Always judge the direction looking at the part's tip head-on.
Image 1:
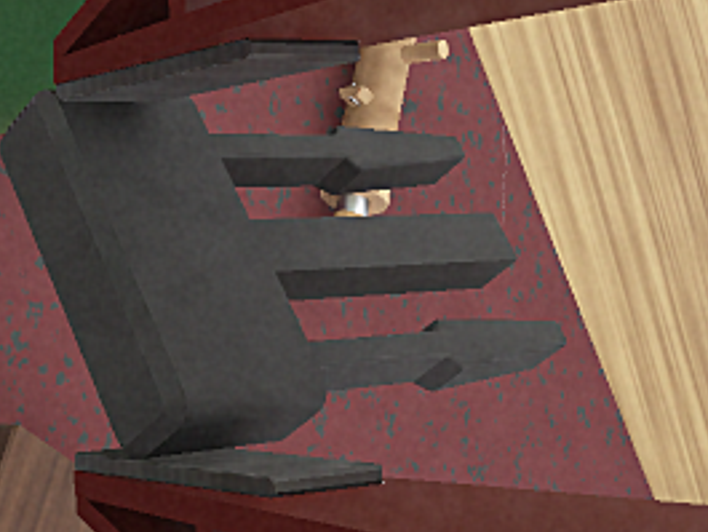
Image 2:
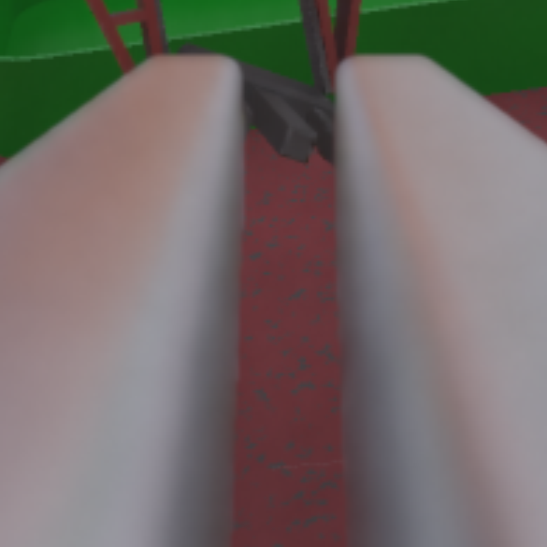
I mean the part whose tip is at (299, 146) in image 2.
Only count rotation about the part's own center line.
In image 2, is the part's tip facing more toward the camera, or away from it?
toward

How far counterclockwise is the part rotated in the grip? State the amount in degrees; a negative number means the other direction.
-30
